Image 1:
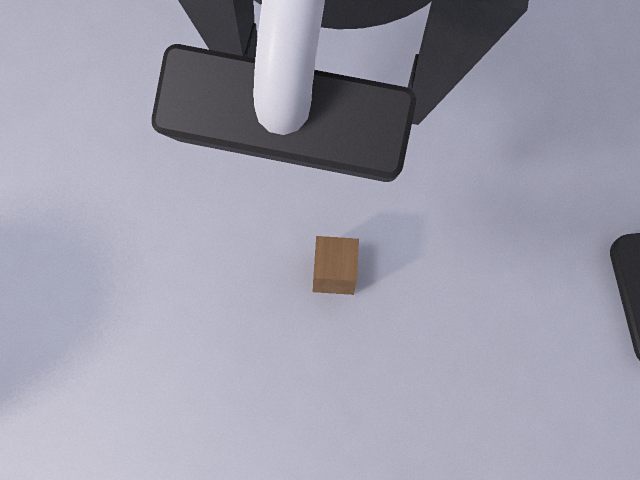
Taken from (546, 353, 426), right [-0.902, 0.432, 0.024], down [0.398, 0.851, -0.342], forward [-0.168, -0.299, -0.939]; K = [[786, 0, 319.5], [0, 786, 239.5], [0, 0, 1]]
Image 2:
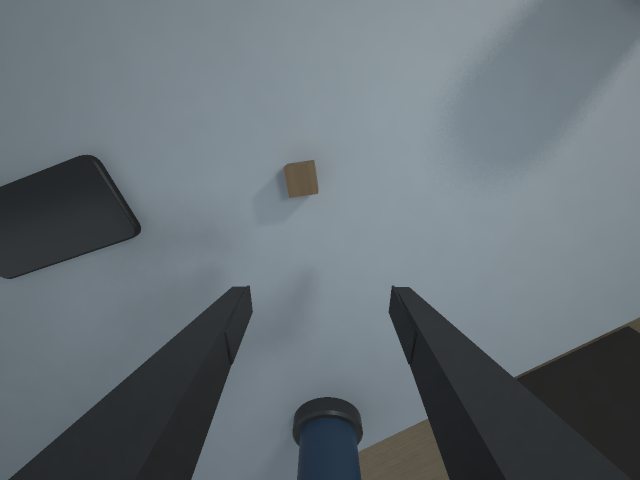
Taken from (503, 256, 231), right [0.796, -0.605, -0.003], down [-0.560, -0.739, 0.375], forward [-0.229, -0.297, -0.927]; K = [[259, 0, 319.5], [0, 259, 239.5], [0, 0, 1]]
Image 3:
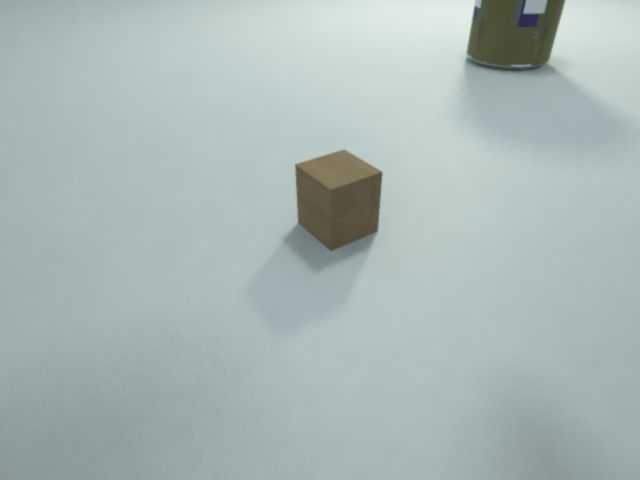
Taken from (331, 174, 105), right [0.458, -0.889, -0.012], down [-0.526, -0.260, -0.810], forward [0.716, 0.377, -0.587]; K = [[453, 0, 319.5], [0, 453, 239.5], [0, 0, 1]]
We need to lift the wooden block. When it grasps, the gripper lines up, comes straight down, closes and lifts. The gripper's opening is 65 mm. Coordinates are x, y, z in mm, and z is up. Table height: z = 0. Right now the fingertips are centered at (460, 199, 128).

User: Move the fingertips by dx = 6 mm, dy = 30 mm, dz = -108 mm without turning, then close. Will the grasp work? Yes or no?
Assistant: Yes

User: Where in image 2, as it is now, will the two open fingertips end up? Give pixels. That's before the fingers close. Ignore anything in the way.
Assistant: (264, 192) and (343, 192)

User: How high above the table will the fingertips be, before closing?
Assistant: 20 mm
